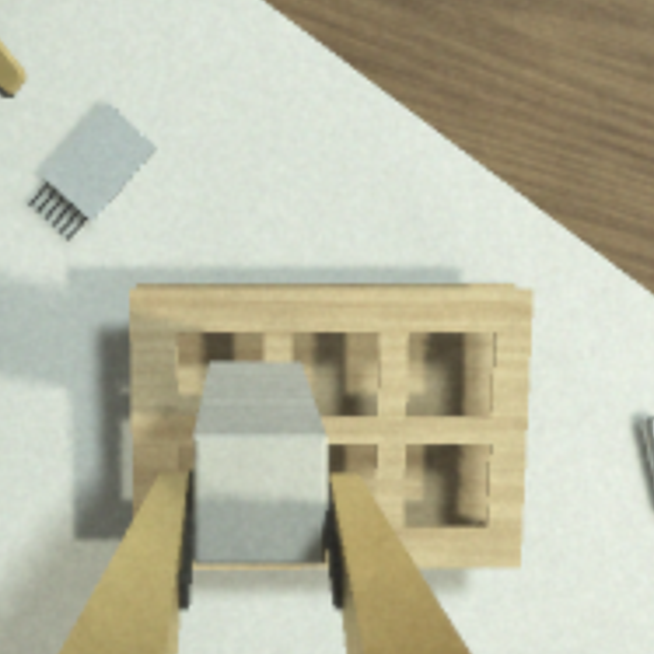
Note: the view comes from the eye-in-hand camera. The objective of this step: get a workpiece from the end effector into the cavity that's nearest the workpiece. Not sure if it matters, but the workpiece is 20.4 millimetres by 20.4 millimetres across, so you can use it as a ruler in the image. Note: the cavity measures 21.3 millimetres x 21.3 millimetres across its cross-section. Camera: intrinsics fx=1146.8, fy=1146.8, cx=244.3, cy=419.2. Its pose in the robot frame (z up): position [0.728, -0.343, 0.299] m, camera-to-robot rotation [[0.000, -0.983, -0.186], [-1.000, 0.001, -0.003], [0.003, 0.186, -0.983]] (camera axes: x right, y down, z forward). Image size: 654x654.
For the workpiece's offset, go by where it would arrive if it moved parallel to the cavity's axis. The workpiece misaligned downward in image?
Yes
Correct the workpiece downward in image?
No
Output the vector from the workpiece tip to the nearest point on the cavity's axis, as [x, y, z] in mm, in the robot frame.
[3.7, 8.2, 0.0]
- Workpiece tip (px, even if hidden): (255, 405)
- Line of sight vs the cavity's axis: 9 degrees
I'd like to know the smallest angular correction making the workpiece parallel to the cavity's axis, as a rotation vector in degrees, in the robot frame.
[0, 0, 0]
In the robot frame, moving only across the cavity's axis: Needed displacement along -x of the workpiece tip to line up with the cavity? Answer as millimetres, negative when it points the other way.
-3.7
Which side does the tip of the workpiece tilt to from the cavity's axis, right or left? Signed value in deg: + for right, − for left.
0
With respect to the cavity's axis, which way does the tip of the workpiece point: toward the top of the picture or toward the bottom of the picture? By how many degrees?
0 degrees
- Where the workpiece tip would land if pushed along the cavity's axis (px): (254, 389)
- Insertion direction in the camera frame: [0.00, -0.19, 0.98]
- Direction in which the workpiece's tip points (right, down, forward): [0.00, -0.19, 0.98]
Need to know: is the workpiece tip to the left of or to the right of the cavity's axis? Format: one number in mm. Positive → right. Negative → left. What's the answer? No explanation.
+8.2
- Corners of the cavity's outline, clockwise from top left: (176, 331), (264, 331), (263, 417), (177, 417)
